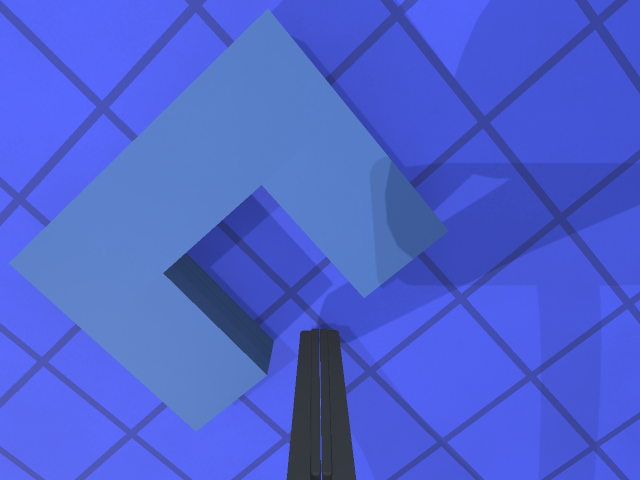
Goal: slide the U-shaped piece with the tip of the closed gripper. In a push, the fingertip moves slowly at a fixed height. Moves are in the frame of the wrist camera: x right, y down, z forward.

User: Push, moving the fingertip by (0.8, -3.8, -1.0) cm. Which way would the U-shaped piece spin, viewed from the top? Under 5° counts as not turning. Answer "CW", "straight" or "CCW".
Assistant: CCW
